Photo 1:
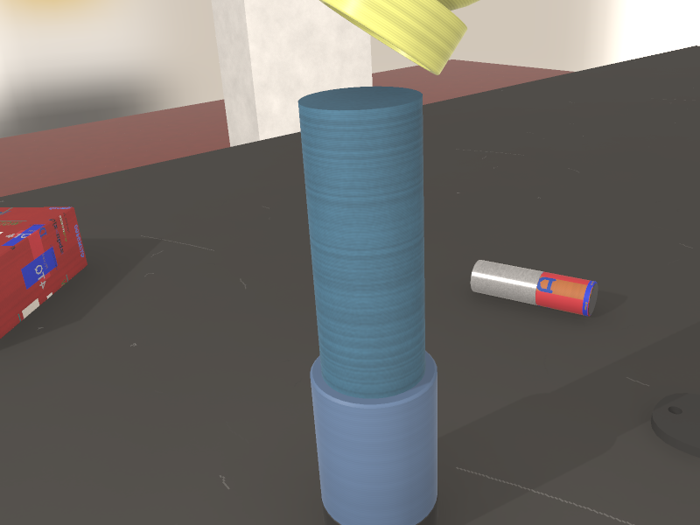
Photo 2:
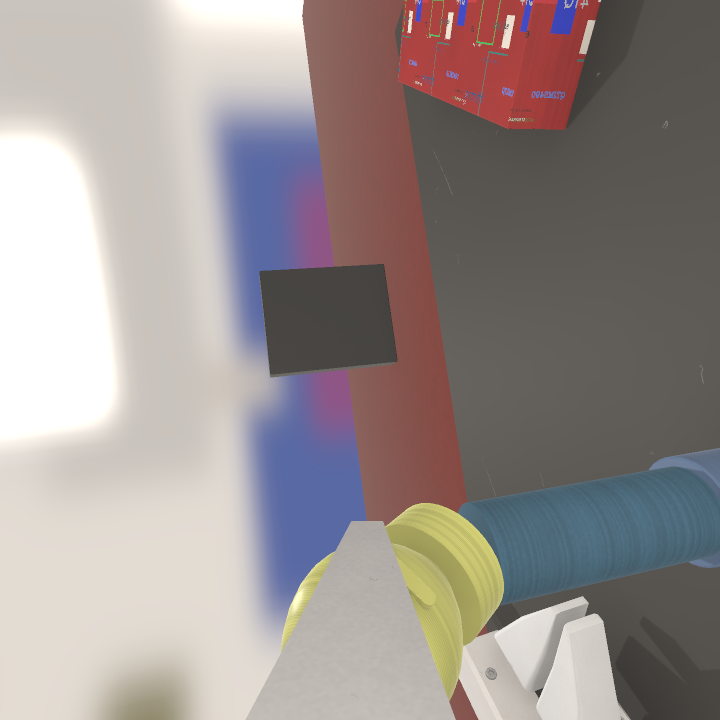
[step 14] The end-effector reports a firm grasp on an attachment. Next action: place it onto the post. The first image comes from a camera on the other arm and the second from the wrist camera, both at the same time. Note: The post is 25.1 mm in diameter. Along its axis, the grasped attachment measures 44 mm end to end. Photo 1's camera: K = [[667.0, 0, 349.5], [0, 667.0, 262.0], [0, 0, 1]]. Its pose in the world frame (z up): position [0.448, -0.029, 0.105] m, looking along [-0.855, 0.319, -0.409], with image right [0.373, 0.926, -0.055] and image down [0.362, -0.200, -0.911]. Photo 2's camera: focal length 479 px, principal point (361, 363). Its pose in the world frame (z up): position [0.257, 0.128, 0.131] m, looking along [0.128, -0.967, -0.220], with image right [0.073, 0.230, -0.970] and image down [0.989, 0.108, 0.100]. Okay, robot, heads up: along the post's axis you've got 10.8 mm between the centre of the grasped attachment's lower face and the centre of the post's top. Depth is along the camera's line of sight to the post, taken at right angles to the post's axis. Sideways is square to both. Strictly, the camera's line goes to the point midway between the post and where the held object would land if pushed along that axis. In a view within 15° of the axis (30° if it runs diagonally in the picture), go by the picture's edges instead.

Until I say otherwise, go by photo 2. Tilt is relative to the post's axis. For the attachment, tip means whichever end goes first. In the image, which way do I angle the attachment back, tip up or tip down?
Tip down

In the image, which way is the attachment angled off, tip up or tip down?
Tip up

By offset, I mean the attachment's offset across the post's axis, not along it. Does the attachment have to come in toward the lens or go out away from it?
out

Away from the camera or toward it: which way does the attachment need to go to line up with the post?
away

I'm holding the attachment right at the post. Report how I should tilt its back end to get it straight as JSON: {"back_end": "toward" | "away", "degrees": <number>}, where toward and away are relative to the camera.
{"back_end": "away", "degrees": 27}

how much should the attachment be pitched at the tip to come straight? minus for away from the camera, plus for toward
+27°
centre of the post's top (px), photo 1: (360, 97)
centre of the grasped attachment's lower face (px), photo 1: (377, 37)
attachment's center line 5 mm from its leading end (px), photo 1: (390, 14)
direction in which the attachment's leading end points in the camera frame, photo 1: [-0.52, 0.81, 0.26]
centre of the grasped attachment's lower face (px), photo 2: (446, 559)
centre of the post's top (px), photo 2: (477, 553)
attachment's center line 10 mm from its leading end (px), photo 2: (422, 584)
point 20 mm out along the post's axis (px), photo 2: (402, 568)
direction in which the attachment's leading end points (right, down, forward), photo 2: [0.66, -0.26, 0.70]
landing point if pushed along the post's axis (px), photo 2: (488, 551)
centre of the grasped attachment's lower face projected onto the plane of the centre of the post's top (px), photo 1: (379, 91)
